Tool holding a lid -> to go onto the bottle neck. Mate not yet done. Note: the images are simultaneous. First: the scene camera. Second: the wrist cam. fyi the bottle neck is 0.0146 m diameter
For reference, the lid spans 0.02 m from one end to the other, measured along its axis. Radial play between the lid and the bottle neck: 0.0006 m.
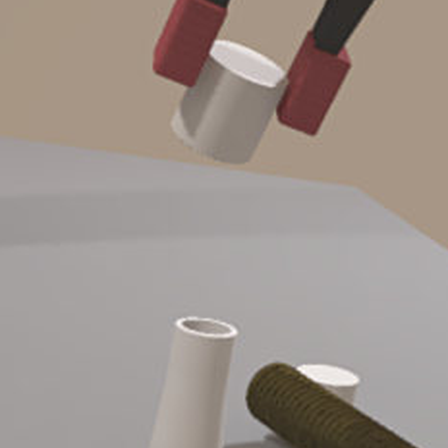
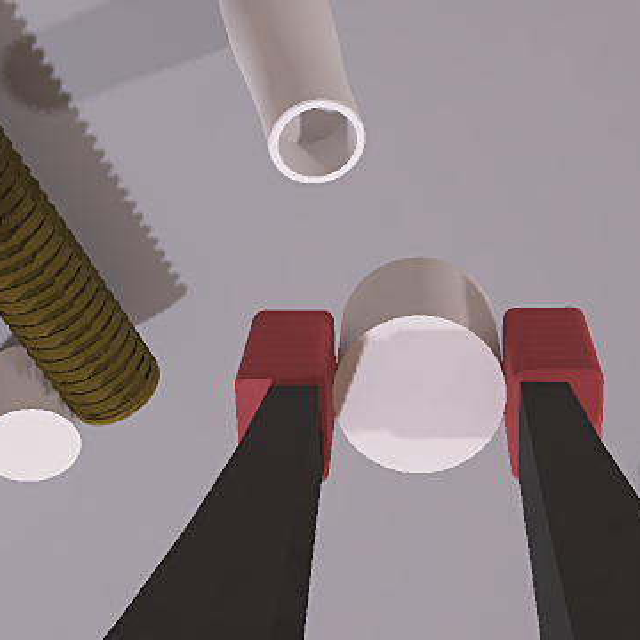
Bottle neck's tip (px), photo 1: (206, 326)
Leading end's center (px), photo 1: (211, 140)
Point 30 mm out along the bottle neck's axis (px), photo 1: (227, 201)
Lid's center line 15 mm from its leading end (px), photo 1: (238, 84)
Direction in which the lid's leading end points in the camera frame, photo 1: [-0.45, 0.80, 0.39]
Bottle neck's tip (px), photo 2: (317, 143)
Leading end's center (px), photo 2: (418, 329)
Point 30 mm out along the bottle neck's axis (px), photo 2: (355, 261)
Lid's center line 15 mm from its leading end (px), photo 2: (419, 377)
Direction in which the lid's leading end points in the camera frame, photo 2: [0.00, -0.39, 0.92]
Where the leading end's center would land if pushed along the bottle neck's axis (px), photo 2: (354, 151)
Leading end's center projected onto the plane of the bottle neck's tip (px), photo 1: (181, 321)
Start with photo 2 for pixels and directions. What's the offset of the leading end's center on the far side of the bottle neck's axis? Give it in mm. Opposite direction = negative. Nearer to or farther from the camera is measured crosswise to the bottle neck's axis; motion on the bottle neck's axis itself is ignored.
3.5
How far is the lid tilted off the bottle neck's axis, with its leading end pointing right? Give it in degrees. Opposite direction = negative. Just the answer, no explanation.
7
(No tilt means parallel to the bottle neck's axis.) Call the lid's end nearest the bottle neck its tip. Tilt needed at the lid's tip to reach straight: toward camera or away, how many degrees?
Toward, 21°
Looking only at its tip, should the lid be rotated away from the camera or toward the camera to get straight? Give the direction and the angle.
Toward the camera, 21°
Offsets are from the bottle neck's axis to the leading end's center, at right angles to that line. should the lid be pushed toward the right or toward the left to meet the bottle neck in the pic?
toward the left
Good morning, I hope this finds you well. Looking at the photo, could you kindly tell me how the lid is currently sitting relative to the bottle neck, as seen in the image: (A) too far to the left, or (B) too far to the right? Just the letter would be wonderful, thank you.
B
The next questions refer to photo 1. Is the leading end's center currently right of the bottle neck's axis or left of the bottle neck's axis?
Left
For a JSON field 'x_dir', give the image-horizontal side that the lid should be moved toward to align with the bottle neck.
right
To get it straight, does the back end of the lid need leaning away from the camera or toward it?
Away from the camera
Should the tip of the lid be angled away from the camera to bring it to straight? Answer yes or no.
no
